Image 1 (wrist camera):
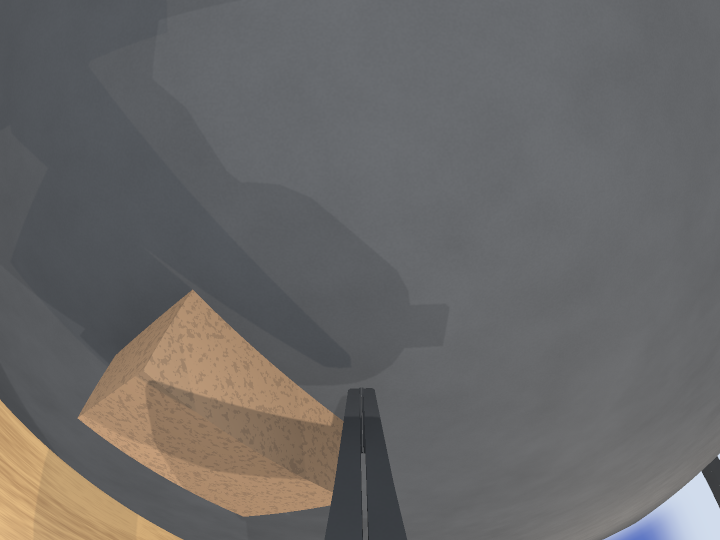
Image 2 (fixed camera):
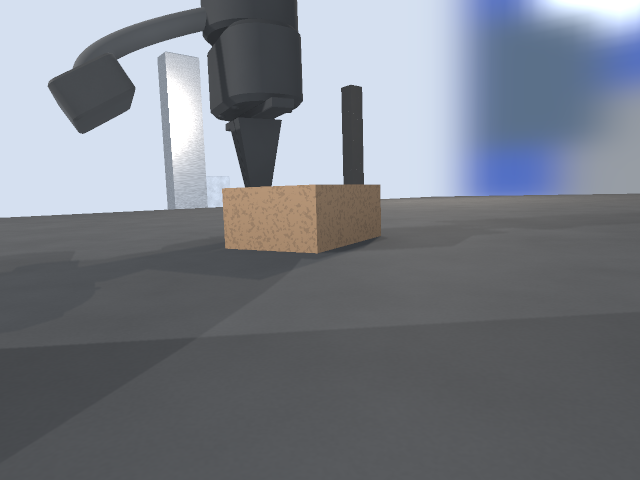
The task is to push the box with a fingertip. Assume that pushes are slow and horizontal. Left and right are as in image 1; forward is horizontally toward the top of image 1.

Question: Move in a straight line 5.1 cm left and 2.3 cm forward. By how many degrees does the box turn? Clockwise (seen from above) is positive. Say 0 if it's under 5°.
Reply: -18

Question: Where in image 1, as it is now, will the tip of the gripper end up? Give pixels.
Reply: [207, 342]

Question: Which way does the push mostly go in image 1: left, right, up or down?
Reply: left

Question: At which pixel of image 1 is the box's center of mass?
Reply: [218, 431]

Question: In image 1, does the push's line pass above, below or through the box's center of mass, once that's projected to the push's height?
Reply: Above it
